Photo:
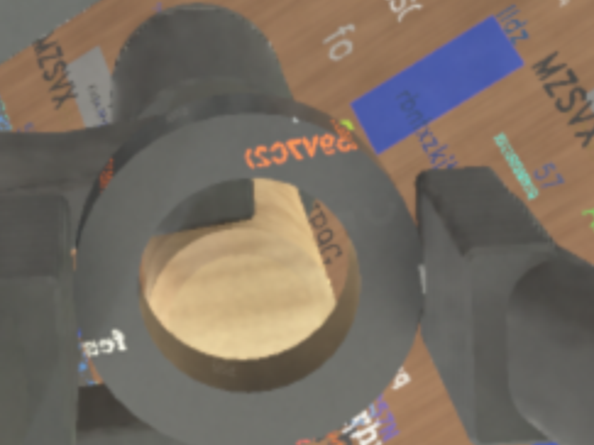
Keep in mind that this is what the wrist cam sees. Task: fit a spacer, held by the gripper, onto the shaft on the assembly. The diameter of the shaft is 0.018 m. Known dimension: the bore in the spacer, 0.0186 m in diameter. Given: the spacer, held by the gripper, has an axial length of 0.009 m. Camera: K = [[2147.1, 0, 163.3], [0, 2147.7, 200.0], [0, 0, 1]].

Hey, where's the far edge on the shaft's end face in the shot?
(257,395)
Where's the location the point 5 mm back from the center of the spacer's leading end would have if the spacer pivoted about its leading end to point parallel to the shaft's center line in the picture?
(246,272)
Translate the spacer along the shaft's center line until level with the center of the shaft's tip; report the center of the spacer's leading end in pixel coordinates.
(236,225)
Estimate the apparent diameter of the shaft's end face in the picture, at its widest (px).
149 px
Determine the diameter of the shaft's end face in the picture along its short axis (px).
142 px
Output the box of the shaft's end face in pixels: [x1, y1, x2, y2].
[168, 254, 317, 397]
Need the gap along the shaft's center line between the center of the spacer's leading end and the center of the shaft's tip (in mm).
11.6 mm
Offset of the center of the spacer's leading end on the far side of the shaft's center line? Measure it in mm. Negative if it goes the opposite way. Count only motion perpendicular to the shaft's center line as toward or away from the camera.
-9.7
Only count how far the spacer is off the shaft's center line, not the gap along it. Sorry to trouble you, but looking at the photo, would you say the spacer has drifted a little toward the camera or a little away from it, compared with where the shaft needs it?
toward
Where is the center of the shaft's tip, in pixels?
(243,326)
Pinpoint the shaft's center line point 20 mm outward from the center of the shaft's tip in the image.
(256,394)
